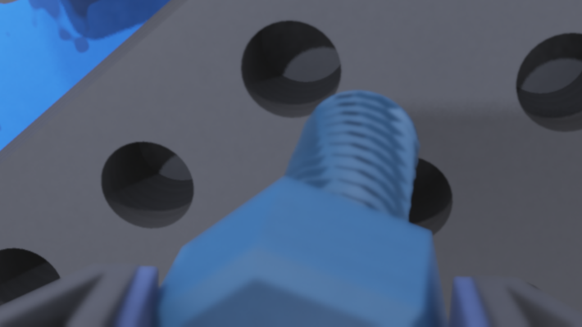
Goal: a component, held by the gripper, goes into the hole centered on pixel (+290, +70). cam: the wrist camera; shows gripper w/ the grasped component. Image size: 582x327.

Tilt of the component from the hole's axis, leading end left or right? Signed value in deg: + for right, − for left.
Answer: 3
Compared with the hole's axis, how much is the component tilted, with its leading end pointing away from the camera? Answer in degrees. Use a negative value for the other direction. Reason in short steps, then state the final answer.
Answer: If it were straight, the component would be seen about 21° from end-on
It's seen about 31° from end-on
Its back end leans 31 - 21 = 10° away from the camera, so its leading end points toward the camera
Final answer: -10
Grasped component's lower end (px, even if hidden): (361, 139)
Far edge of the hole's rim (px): (279, 115)
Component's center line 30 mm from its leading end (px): (320, 285)
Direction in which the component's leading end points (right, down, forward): [0.18, -0.46, 0.87]
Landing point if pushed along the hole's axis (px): (367, 81)
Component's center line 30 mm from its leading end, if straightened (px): (351, 246)
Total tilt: 11 degrees
